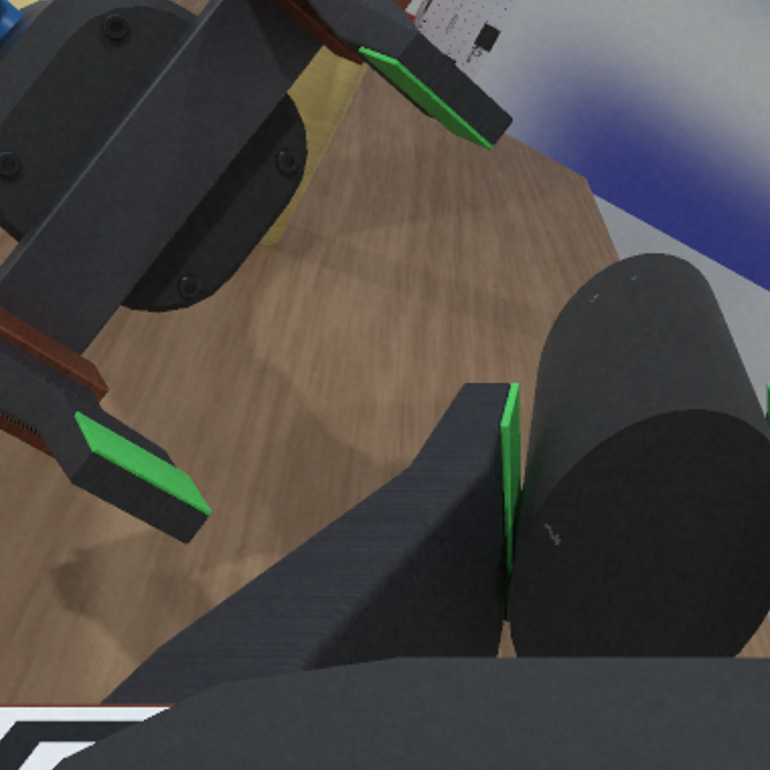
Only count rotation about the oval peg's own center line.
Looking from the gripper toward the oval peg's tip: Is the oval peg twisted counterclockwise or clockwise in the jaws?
clockwise
